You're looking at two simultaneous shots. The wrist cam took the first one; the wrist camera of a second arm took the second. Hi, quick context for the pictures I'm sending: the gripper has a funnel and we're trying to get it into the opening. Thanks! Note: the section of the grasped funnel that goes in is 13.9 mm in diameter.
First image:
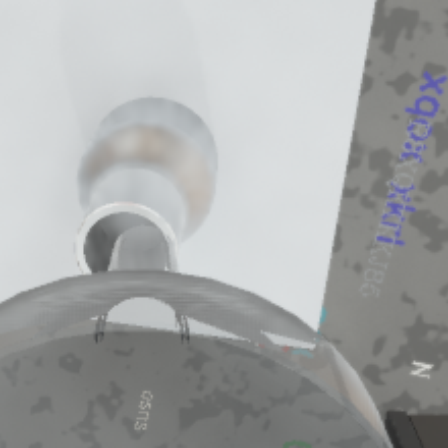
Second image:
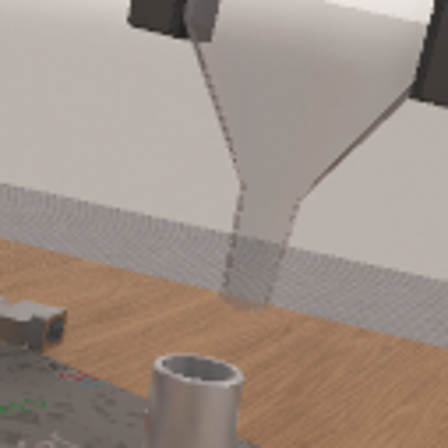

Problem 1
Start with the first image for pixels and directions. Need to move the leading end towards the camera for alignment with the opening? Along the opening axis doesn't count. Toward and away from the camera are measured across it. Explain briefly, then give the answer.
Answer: The first image: leading end at [144, 254], opening at [125, 251]
The second image: leading end at [243, 302], opening at [198, 368]
Let g be the gap along the axis, d the offset away from the first image's camera, and s the offset to the right in the first image
s ≈ 3.4 mm
In the first image it looks -0.5 mm out along the axis: 0.45 g + 0.89 d - 0.02 s = -0.5
In the second image it looks 16.1 mm out along the axis: 0.96 g - 0.22 d - 0.18 s = 16.1
Solving: g = 15.5 mm, d = -8.3 mm
Answer: no
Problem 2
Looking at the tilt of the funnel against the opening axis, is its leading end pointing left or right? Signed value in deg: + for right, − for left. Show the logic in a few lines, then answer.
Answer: Leading end at [144, 254]
30 mm back along its center line: [141, 347]
If it were straight, that would be at [121, 346]
The difference has a component of 20.0 px right
At about 6.99 px/mm, that's 20.0 / 6.99 = 2.9 mm
Its tail end leans asin(2.9 / 30) = 6° that way, so its leading end points left
Answer: -6
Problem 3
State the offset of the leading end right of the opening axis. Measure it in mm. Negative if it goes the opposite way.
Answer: 3.4
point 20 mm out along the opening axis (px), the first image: [111, 301]
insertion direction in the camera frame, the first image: [0.09, -0.29, 0.95]
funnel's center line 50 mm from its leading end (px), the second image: [296, 88]
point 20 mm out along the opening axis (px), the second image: [211, 282]
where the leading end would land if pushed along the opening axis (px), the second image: [233, 368]
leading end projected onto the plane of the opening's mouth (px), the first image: [153, 219]
